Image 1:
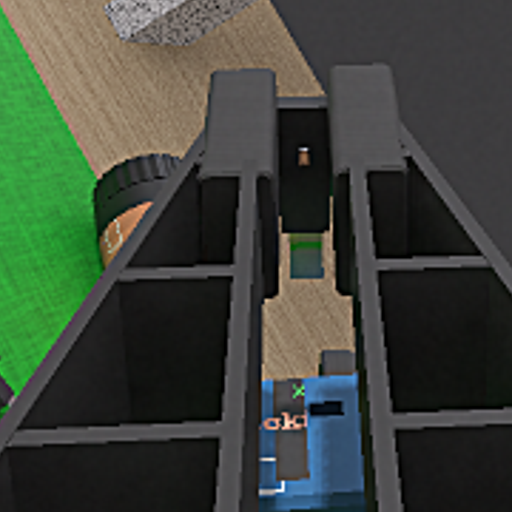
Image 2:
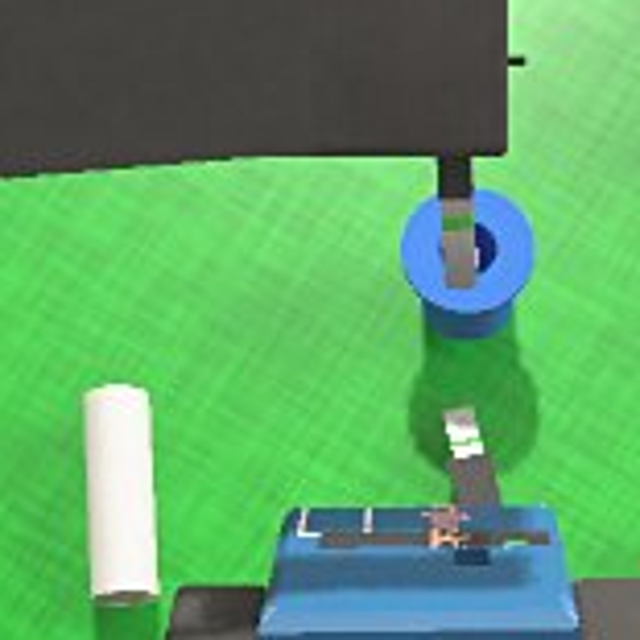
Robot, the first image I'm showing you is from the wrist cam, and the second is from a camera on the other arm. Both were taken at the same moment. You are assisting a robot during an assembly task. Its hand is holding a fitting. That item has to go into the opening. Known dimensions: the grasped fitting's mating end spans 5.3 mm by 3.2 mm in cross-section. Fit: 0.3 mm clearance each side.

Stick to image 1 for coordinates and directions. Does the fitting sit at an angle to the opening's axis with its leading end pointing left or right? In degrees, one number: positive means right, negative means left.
0

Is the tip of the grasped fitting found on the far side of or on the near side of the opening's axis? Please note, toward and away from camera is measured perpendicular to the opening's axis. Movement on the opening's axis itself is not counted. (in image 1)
Near side

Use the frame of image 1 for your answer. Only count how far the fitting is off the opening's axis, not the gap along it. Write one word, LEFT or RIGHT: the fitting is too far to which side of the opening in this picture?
LEFT

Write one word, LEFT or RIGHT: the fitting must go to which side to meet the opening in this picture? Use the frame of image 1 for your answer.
RIGHT

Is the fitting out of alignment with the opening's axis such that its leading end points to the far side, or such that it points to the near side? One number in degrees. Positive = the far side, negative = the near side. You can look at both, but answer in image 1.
3

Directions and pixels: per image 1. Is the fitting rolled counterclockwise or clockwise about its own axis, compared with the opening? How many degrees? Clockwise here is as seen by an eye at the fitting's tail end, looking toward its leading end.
Clockwise, 2°
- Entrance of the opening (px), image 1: (326, 408)
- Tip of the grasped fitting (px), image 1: (307, 273)
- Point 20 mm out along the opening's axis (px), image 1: (323, 312)
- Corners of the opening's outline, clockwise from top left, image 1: (308, 402), (342, 400), (343, 415), (309, 417)
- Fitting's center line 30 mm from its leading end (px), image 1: (302, 112)
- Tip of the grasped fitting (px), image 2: (461, 283)
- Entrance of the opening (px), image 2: (472, 557)
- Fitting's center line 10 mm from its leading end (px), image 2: (456, 184)
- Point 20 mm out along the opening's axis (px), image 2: (471, 371)
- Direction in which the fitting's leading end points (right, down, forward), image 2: [0.05, 0.94, 0.33]
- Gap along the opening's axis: 28.5 mm
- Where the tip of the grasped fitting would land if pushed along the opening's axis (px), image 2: (463, 549)
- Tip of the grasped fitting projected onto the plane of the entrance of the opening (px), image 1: (312, 413)

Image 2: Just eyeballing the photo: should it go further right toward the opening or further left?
It should go further right.
